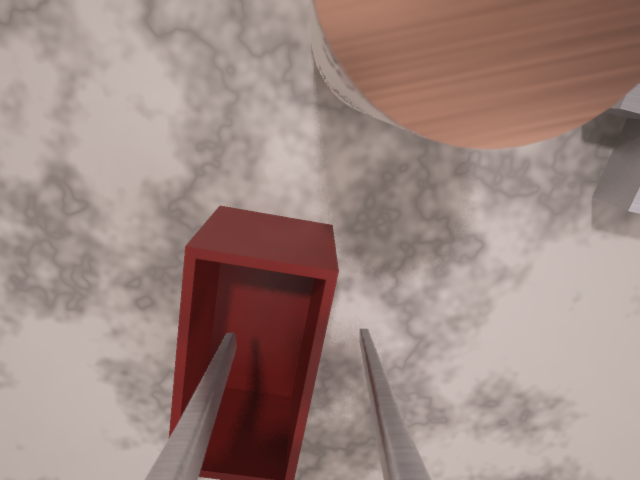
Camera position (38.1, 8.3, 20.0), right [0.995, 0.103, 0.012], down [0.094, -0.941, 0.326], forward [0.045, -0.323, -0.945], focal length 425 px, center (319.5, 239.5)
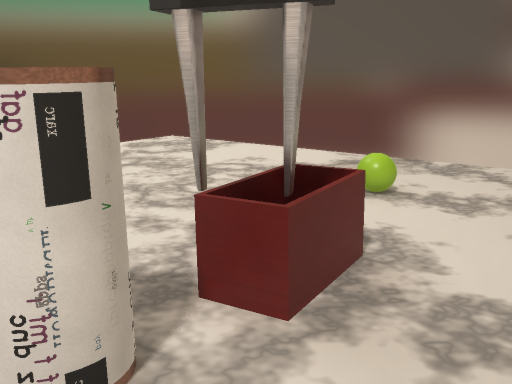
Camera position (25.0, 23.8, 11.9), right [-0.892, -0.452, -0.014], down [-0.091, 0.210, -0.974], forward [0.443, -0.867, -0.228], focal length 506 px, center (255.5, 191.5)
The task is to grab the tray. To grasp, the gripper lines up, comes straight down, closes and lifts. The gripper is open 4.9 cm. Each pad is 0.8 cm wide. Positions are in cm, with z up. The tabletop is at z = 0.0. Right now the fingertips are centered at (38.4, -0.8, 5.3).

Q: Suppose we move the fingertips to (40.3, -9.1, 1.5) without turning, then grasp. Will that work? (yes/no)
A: no

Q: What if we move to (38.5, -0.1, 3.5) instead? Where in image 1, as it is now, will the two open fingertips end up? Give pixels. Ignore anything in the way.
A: (246, 301) and (360, 297)

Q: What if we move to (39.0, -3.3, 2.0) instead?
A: (258, 346) and (358, 343)

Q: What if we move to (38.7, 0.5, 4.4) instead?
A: (250, 299) and (371, 294)

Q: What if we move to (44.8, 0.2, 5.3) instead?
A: (399, 330) and (523, 325)

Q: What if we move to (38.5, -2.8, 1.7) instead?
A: (249, 334) and (349, 330)

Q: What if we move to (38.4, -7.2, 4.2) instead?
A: (234, 443) and (339, 440)
